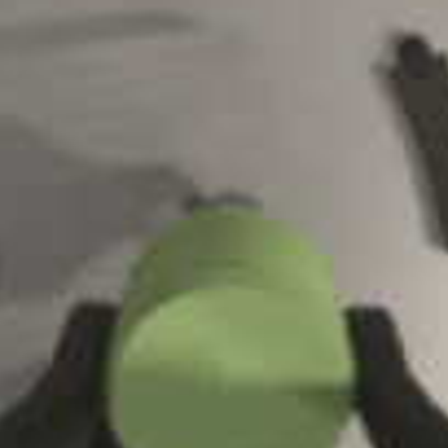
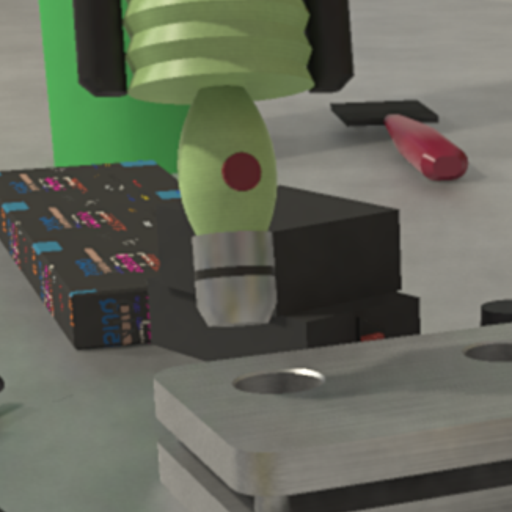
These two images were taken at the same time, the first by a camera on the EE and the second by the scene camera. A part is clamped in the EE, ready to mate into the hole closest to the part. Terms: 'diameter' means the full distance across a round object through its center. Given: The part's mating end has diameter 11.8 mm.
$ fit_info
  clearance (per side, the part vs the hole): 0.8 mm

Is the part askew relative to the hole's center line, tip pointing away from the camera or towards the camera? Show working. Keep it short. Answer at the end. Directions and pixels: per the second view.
If it were straight, the part would be seen about 76° from end-on
It's seen about 93° from end-on
Its rear end leans 93 - 76 = 17° away from the camera, so its tip points towards the camera
=> Towards
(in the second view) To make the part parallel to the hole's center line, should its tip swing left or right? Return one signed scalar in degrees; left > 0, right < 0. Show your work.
Tip at (238,324)
30 mm back along its center line: (224,125)
If it were straight, that would be at (228,124)
The difference has a component of 4.5 px left
At about 6.87 px/mm, that's 4.5 / 6.87 = 0.7 mm
Its rear end leans asin(0.7 / 30) = 1° that way, so its tip points right
=> 1
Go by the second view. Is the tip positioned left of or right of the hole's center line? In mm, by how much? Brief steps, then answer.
Tip at (238,324), hole at (278,381)
Gap along the axis ≈ 10.4 mm
Pushed straight in, it lands at (242,391)
Its miss has a component of 36.9 px left
Scale that way ≈ 6.66 px/mm
Offset = 36.9 / 6.66 = 5.5 mm
=> 5.5 mm left
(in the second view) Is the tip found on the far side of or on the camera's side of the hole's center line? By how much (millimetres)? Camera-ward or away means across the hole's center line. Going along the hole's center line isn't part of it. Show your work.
Tip at (238,324), hole at (278,381)
Gap along the axis ≈ 10.4 mm
Pushed straight in, it lands at (242,391)
Its miss has a component of 7.9 px towards the camera
Scale that way ≈ 1.78 px/mm
Offset = 7.9 / 1.78 = 4.4 mm
=> 4.4 mm to the camera's side
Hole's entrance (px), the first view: (190,238)
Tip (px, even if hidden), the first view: (230,220)
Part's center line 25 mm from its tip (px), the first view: (230,280)
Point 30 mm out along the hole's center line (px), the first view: (190,249)
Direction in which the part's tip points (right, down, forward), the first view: [0.03, -0.18, 0.98]
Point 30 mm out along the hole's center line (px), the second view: (269,188)
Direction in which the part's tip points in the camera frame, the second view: [0.08, 1.00, -0.02]
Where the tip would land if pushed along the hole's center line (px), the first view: (228,218)
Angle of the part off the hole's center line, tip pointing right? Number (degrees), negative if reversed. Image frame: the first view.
2
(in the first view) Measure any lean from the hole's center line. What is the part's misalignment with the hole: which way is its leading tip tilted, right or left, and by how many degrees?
Right, 2 degrees
